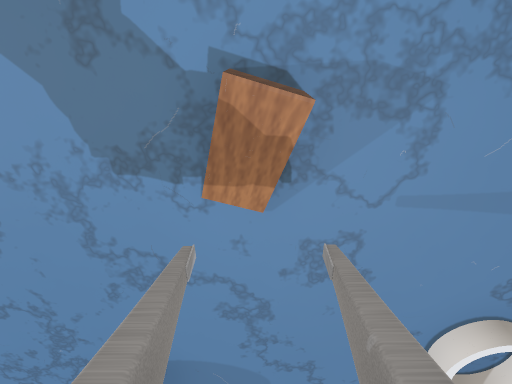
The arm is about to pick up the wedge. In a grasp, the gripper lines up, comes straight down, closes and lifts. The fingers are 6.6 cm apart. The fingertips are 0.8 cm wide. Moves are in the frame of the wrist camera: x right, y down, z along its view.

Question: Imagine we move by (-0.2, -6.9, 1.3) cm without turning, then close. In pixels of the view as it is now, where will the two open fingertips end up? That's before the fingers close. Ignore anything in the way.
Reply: (196, 123) and (313, 121)

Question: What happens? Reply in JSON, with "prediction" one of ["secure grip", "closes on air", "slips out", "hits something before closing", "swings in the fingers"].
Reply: {"prediction": "secure grip"}
